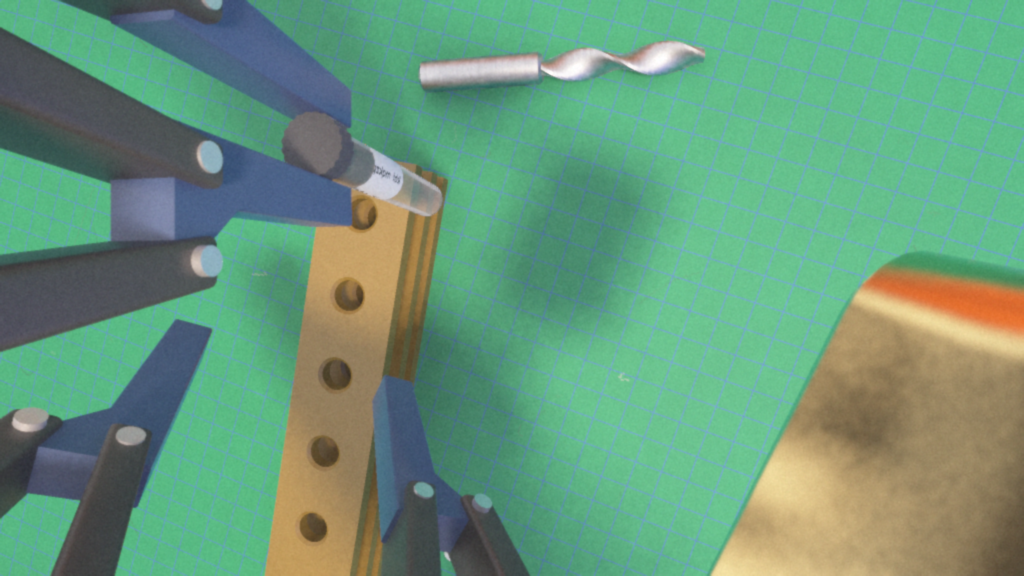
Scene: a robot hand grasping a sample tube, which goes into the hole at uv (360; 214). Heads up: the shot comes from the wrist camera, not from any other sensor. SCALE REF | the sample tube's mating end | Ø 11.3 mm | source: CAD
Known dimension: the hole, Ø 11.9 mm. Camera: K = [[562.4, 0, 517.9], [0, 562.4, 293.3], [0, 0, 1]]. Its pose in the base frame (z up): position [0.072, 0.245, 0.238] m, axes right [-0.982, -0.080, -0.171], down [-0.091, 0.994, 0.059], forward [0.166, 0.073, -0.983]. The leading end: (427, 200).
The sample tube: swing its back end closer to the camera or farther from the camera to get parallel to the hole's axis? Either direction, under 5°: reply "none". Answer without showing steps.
none
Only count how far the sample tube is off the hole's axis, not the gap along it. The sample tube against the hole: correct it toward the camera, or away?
away
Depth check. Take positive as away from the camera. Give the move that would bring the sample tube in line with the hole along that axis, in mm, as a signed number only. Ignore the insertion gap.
+29.2
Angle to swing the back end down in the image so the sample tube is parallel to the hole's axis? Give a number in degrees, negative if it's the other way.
3
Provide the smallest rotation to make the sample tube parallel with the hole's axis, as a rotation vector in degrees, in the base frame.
[-3, 0, 0]
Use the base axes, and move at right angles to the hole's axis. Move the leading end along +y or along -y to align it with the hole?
+y
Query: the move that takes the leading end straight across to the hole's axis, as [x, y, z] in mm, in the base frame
[30.4, 5.8, 0.0]
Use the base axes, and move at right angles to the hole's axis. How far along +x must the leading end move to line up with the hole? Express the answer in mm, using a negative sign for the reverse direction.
30.4
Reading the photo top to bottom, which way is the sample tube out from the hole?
Toward the top
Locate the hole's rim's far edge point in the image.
(345, 210)
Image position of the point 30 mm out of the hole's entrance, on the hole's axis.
(318, 206)
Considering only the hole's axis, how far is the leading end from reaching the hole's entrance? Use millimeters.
12.8 mm
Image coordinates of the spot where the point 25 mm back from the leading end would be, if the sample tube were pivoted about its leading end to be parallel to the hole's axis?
(399, 191)
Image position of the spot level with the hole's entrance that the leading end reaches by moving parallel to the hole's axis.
(439, 203)
